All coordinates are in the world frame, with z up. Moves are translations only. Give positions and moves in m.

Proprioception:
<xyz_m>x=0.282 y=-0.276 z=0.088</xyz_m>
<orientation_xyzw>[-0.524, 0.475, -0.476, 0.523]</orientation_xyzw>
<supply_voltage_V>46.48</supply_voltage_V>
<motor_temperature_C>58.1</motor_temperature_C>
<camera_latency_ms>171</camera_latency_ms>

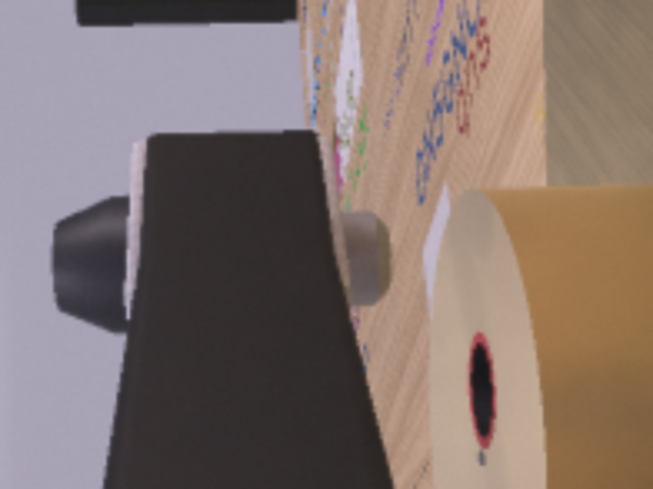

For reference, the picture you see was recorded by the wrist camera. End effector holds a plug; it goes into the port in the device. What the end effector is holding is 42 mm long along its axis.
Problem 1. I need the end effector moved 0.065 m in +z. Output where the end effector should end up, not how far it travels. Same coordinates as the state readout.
x=0.282 y=-0.276 z=0.153
